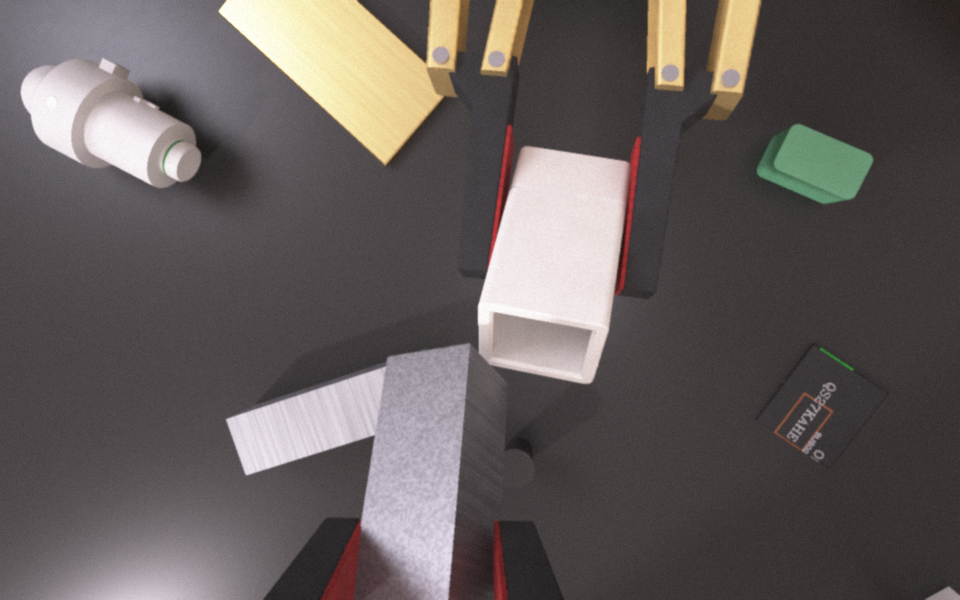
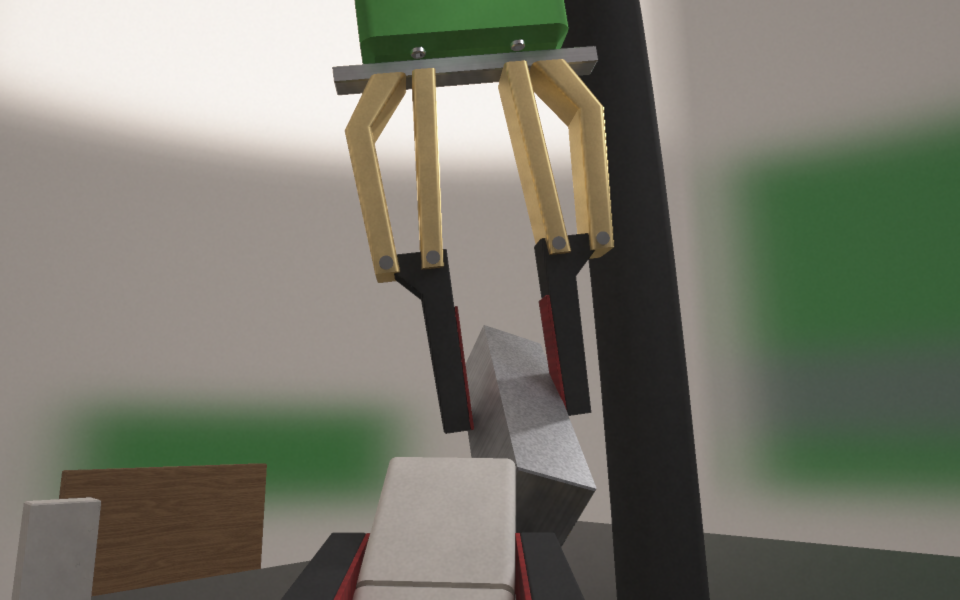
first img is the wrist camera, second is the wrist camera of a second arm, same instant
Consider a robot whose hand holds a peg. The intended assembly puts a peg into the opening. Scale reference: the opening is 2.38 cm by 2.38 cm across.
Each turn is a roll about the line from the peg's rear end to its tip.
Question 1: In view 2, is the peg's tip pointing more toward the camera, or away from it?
toward
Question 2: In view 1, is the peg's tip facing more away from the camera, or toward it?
away
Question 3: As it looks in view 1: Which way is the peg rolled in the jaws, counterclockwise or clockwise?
counterclockwise
